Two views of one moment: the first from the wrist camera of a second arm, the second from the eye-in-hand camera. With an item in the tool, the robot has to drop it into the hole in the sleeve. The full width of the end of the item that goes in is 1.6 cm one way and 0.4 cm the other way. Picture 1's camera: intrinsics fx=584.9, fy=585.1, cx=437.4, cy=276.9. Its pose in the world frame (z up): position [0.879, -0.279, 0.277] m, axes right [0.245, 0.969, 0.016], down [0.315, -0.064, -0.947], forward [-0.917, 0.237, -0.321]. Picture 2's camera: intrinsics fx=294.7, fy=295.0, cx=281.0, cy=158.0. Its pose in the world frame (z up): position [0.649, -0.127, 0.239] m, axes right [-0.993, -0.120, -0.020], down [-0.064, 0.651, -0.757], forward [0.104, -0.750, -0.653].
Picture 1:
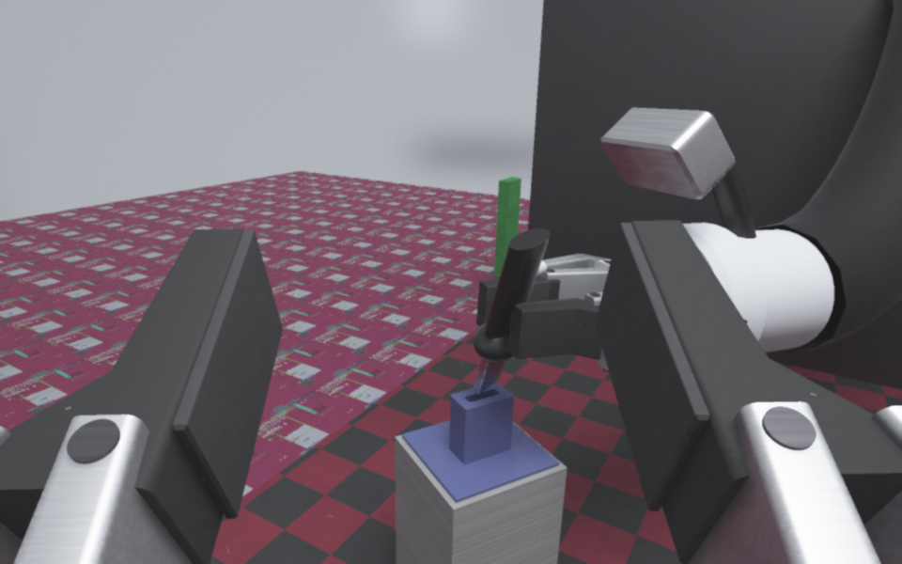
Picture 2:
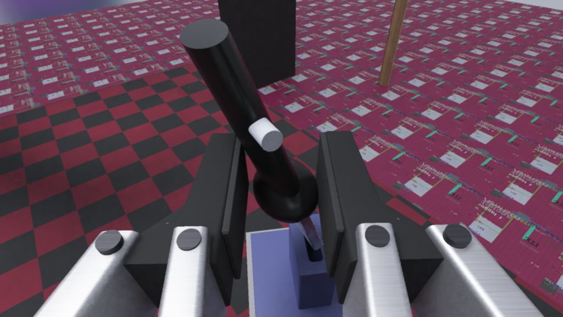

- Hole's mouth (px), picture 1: (482, 395)
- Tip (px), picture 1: (485, 384)
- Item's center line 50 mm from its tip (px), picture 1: (511, 301)
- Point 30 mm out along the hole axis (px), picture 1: (485, 337)
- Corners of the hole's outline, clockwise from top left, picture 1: (463, 397), (494, 388), (501, 393), (469, 402)
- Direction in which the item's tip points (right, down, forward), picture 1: [-0.17, 0.80, 0.57]
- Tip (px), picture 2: (309, 234)
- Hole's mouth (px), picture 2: (311, 241)
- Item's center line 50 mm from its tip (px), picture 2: (259, 140)
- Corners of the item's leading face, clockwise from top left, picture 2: (295, 224), (303, 218), (323, 245), (315, 251)
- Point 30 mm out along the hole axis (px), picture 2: (316, 190)
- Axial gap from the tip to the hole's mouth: 6.4 mm
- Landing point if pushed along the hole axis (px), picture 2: (308, 243)
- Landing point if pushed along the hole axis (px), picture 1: (485, 396)
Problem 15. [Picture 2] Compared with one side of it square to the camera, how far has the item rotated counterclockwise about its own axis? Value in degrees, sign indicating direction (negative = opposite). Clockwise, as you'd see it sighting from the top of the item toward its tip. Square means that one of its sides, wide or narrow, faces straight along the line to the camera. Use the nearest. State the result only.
7.3
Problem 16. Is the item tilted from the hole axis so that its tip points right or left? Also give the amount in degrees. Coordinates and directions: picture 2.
Right, 18.1°
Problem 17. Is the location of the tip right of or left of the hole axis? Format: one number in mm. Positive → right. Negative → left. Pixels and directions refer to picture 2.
-1.3
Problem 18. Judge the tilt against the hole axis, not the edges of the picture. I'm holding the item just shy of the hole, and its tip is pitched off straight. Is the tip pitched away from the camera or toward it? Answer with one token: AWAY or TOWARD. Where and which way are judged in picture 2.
AWAY
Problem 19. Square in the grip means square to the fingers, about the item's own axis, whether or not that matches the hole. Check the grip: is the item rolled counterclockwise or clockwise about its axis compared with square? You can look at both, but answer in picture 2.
Counterclockwise
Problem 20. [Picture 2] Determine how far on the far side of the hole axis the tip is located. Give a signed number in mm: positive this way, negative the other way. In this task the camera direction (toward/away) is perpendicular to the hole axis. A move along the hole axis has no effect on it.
-1.0
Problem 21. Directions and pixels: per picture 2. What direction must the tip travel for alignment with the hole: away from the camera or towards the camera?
Away
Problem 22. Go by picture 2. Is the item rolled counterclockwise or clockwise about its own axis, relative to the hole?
Counterclockwise
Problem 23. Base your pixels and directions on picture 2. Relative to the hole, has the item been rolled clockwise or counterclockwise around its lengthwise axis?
Counterclockwise
